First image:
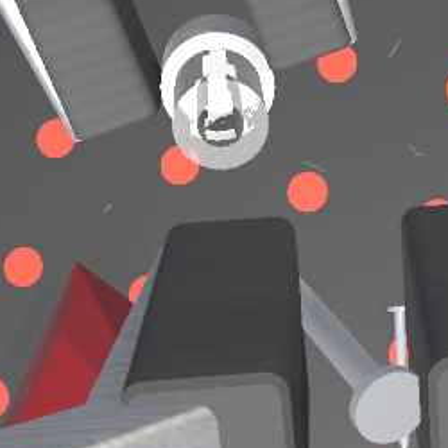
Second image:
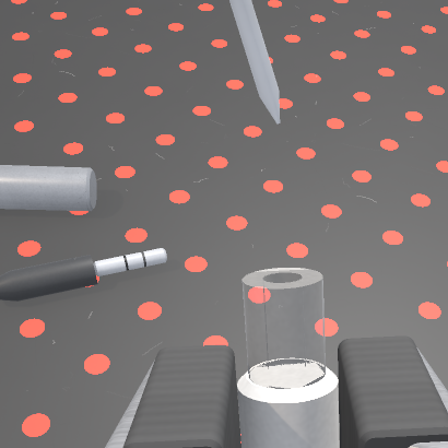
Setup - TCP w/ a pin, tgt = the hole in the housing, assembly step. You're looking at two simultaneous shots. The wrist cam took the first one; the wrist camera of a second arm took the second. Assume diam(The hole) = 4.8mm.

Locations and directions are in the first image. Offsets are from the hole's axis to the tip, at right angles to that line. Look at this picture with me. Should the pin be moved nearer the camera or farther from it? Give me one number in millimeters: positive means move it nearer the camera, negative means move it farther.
+3.8 mm

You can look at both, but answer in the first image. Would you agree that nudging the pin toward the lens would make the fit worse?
No

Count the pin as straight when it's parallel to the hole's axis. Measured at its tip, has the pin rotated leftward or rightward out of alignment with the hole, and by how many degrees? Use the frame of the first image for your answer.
Leftward, 15.8°

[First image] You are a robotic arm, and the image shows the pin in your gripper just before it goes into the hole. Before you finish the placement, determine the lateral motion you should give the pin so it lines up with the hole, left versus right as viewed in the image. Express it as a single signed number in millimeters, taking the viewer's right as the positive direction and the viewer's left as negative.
-0.7 mm
